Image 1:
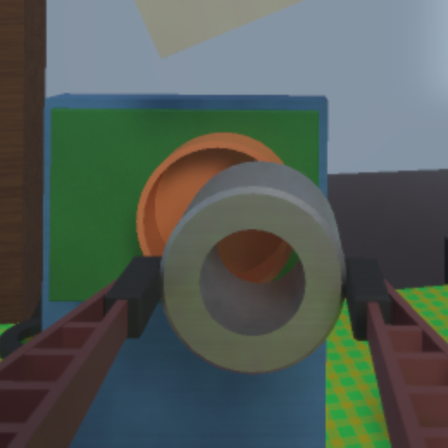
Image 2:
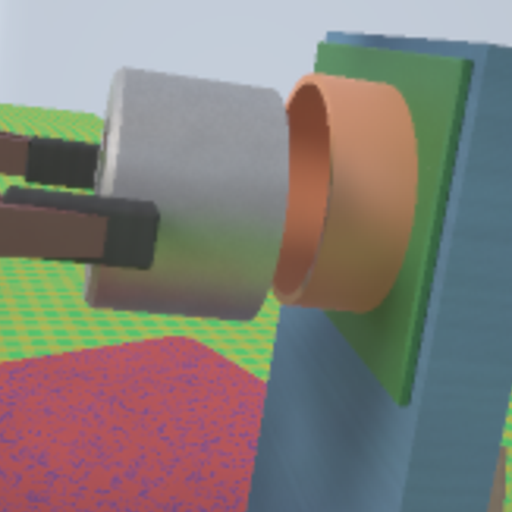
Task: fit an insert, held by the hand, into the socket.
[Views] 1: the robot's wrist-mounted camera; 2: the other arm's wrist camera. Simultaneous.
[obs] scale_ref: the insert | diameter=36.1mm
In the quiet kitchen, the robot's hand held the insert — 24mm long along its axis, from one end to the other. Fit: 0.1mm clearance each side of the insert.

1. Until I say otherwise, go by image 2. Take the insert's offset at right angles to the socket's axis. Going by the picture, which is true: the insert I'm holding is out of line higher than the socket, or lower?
lower
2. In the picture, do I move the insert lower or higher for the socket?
Move it higher in the picture.
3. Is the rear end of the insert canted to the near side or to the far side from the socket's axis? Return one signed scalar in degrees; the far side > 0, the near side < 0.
0
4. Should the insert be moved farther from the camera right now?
Yes
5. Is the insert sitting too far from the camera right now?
No
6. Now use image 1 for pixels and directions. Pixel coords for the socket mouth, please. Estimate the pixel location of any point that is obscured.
x=217, y=221
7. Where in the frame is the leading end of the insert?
x=259, y=239
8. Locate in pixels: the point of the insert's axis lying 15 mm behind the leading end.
x=255, y=263
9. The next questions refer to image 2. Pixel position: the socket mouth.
x=294, y=187
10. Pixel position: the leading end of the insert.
x=256, y=203
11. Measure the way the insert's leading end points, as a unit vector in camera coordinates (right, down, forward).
[0.97, 0.13, 0.19]
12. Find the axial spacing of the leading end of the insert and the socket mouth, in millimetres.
9
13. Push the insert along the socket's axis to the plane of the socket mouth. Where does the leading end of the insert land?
x=310, y=209
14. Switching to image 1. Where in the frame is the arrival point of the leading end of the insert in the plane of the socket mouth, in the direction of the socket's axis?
x=261, y=227
